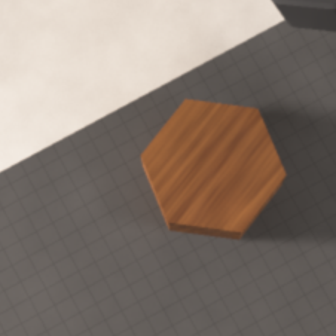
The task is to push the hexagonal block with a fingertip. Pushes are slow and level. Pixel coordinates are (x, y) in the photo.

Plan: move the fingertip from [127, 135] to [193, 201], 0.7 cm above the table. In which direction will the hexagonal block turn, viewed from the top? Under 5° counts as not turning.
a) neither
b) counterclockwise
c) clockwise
b
